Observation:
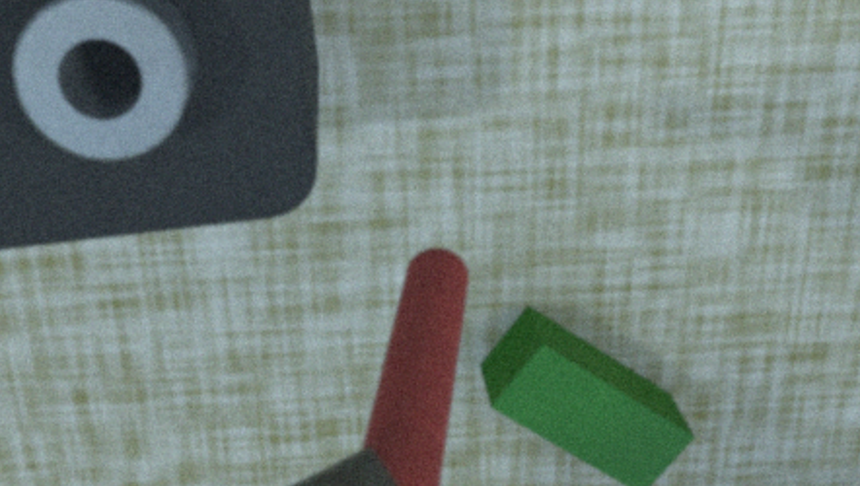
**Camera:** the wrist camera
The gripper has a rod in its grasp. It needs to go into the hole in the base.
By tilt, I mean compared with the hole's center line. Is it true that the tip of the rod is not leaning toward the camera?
No
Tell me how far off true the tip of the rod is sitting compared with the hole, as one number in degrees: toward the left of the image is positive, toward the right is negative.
-10°
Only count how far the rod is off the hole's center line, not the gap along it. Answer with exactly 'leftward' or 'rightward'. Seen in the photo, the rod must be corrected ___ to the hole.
leftward
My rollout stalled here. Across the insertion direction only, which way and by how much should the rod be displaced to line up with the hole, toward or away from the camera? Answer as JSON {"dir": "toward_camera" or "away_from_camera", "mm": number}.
{"dir": "toward_camera", "mm": 12.5}
